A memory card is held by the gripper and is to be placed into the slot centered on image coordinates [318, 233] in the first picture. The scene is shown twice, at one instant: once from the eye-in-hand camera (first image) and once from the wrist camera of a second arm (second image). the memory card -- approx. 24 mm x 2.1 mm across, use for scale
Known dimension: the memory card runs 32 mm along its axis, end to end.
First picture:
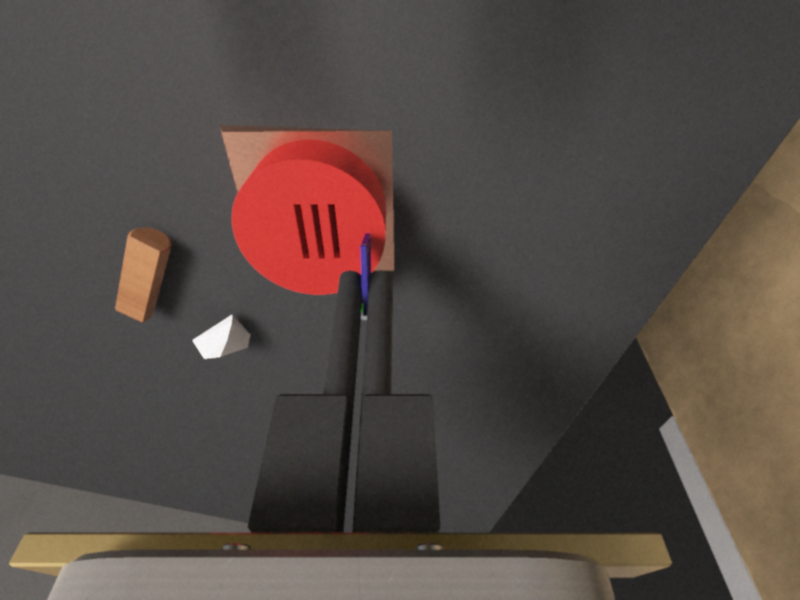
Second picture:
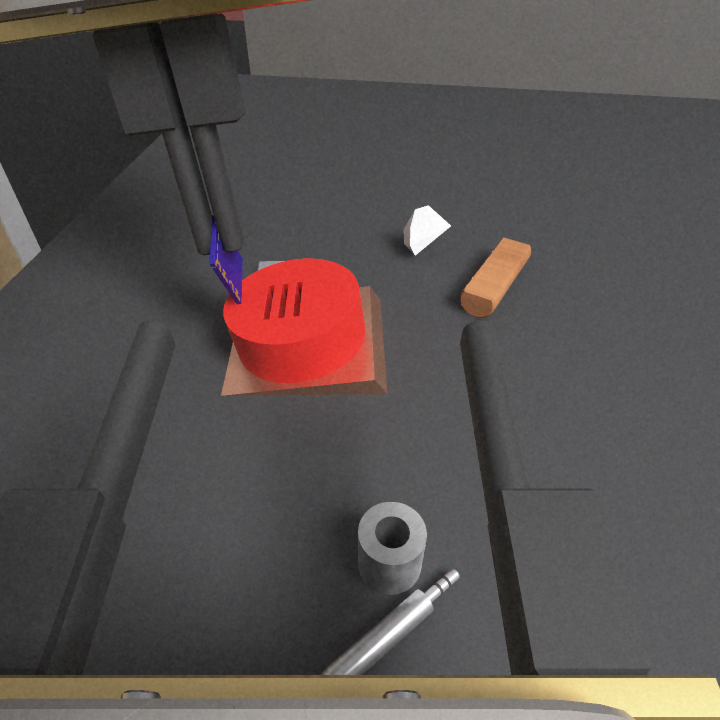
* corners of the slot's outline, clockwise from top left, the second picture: (282, 283), (288, 282), (283, 317), (277, 317)
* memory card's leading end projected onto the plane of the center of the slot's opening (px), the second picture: (242, 289)
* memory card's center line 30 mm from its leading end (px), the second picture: (215, 241)
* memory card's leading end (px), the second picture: (240, 281)
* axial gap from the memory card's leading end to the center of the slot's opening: 4.6 mm
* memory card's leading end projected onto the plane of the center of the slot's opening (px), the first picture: (369, 256)
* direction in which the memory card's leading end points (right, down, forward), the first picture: [-0.03, -0.29, 0.96]
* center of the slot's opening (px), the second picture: (283, 299)
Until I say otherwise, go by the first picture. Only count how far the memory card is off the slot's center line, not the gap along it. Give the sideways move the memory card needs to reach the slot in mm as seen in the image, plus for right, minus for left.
-21.8 mm
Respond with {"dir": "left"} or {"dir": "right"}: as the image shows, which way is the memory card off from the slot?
{"dir": "right"}
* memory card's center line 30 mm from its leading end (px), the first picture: (364, 280)
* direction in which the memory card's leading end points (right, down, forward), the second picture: [0.13, 0.40, 0.91]
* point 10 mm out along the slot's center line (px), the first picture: (314, 246)
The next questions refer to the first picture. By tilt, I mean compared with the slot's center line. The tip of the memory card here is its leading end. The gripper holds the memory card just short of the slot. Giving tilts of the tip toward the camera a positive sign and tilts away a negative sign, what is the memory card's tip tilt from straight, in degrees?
-22°
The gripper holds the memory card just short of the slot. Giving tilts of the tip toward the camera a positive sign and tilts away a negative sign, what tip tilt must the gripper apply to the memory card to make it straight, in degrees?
+22°
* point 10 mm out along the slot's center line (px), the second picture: (277, 281)
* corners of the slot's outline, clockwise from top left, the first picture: (310, 204), (317, 204), (325, 259), (319, 259)
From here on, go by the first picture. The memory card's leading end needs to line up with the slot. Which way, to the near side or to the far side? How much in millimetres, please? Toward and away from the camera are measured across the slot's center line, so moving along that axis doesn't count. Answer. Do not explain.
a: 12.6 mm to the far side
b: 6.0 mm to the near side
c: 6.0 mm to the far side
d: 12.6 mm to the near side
b
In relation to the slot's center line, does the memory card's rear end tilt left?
yes
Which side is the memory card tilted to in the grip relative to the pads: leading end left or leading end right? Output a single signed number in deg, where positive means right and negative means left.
-2
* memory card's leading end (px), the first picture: (368, 262)
